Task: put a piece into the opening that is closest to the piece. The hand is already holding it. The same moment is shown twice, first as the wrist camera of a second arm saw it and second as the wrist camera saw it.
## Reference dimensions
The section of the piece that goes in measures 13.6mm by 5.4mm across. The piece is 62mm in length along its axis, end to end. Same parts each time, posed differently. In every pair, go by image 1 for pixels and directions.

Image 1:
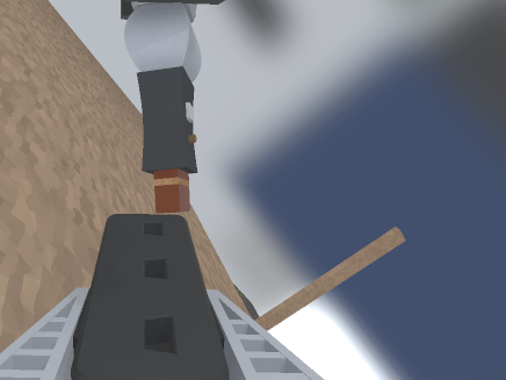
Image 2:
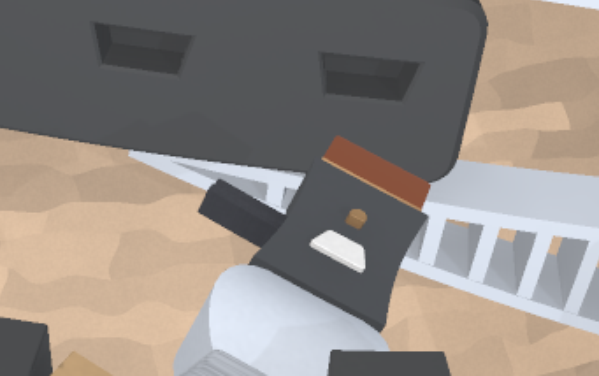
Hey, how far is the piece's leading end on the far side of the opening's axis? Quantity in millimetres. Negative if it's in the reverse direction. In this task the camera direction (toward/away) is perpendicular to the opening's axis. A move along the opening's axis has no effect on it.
1.4
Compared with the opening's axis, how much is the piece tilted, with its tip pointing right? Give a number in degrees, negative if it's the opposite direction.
5
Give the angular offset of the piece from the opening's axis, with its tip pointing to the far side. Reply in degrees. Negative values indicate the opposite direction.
-18
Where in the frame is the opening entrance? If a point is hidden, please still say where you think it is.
x=158, y=332
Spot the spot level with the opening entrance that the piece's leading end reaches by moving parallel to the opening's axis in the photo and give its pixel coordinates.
x=167, y=329

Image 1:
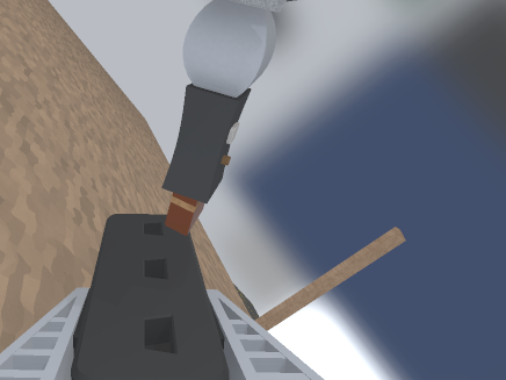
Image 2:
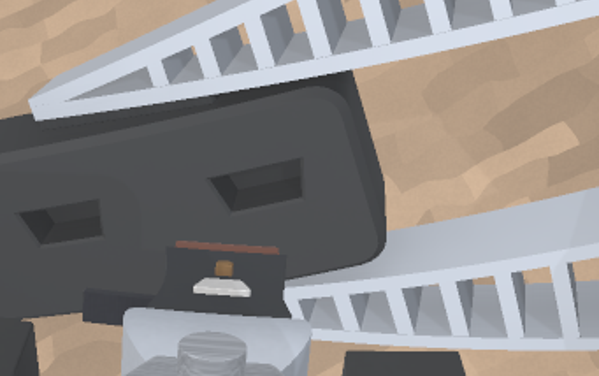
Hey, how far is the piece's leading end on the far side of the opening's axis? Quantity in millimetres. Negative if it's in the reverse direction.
0.5
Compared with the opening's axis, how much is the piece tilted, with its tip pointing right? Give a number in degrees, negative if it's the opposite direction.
-11
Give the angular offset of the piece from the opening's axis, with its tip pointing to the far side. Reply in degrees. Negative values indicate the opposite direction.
9
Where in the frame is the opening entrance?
x=158, y=332
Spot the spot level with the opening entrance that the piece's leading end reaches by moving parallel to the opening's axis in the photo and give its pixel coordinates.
x=176, y=332

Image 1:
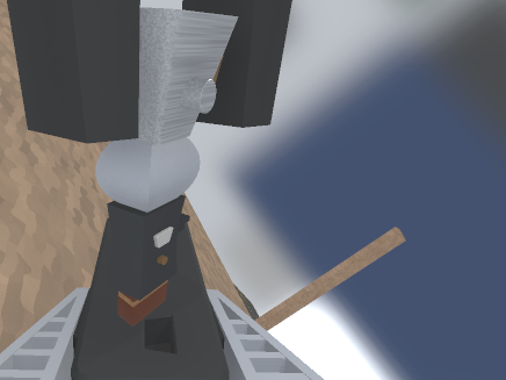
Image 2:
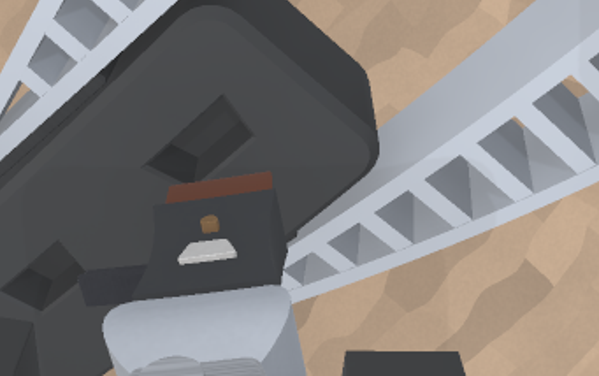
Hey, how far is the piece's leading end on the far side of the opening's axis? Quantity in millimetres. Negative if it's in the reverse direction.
-0.2
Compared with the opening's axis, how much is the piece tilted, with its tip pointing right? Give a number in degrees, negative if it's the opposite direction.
-2
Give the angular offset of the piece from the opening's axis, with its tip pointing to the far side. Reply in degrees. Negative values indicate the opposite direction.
5
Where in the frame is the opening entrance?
x=158, y=332
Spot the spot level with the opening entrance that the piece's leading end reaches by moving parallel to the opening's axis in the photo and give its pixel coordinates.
x=140, y=332

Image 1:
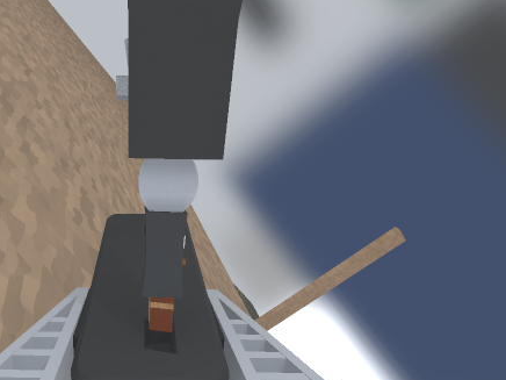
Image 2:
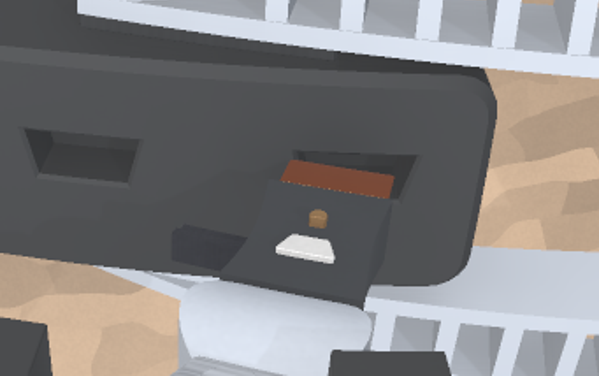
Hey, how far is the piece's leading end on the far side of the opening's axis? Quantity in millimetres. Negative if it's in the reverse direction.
1.9
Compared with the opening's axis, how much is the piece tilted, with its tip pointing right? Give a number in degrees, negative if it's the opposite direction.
0
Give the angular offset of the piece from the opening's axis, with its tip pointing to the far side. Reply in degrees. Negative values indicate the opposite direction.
-13
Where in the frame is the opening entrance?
x=158, y=332
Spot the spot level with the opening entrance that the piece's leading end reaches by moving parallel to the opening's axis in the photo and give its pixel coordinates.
x=159, y=327
